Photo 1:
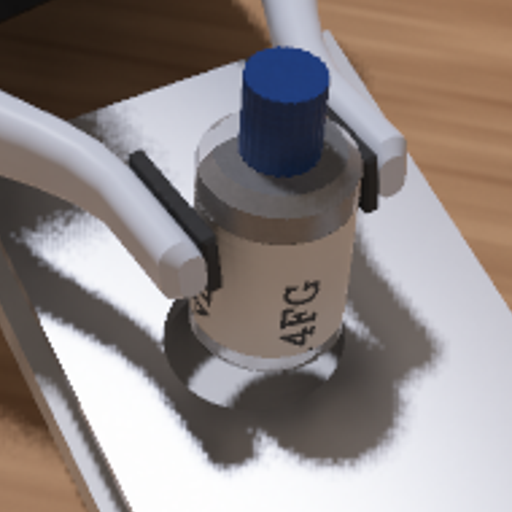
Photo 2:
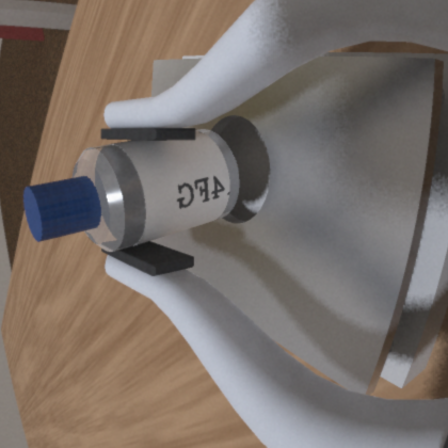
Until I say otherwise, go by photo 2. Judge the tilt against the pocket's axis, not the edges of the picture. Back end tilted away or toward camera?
toward

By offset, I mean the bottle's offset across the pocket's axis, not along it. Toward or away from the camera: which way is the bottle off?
Away from the camera

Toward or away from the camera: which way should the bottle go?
Toward the camera

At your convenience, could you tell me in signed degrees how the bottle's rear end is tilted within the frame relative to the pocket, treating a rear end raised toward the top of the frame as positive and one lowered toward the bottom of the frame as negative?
-8°
